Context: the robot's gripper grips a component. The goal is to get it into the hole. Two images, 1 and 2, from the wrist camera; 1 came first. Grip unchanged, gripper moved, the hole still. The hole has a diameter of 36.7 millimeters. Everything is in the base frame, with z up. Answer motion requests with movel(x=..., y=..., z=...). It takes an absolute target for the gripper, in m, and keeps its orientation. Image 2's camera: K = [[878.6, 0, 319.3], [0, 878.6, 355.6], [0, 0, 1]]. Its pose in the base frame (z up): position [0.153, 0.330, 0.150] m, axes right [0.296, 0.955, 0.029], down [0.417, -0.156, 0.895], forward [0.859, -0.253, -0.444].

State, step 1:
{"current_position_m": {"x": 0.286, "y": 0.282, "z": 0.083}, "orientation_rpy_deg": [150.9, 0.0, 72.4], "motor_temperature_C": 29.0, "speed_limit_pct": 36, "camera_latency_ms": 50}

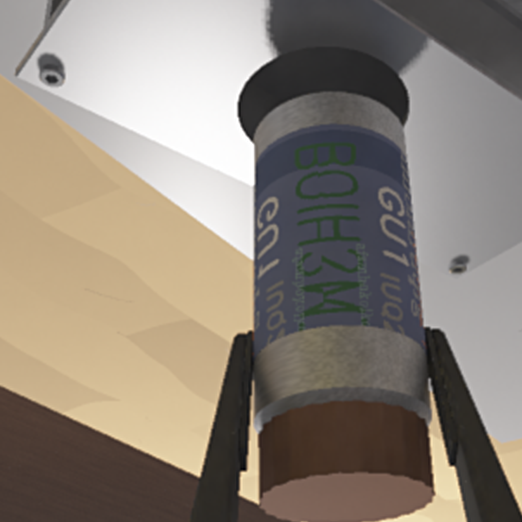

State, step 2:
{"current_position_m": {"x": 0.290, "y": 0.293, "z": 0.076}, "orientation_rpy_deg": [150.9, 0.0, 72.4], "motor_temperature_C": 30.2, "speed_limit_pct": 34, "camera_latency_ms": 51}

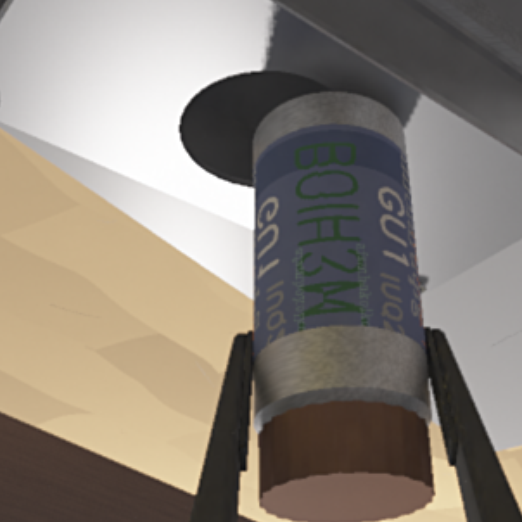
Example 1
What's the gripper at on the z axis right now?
0.076
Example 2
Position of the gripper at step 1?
{"x": 0.286, "y": 0.282, "z": 0.083}
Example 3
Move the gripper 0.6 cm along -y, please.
movel(x=0.290, y=0.287, z=0.076)
